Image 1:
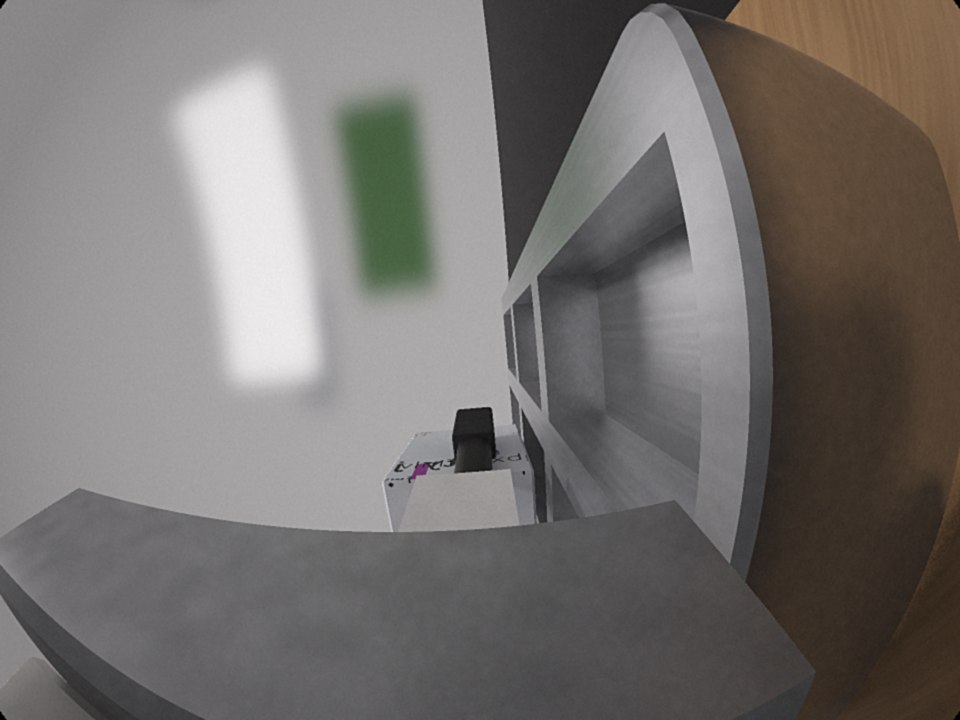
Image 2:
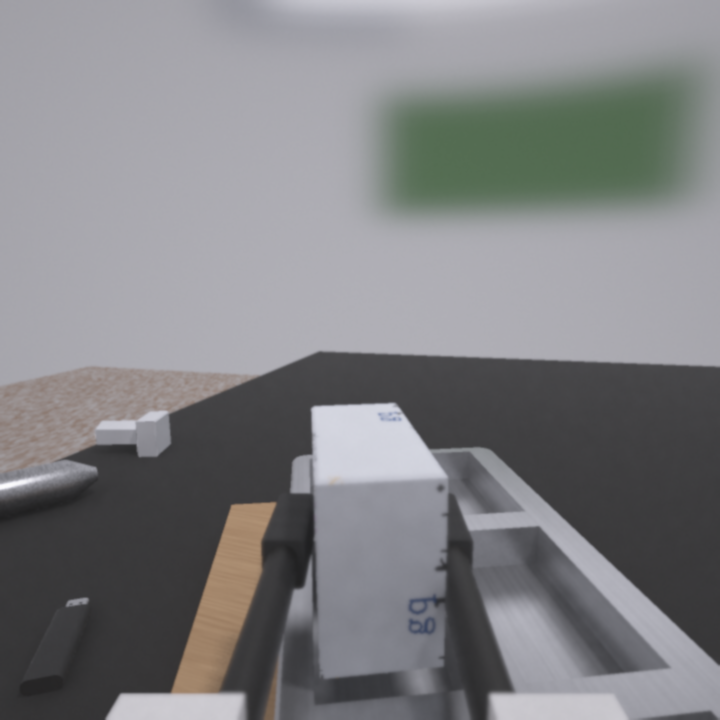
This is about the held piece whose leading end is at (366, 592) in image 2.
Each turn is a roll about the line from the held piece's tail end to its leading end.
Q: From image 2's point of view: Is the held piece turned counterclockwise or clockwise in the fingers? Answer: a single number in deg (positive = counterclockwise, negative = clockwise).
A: 7

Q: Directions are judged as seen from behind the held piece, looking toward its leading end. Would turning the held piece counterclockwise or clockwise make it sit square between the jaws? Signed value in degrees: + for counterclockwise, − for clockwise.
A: -7

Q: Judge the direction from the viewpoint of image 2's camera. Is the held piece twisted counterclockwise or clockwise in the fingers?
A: Counterclockwise
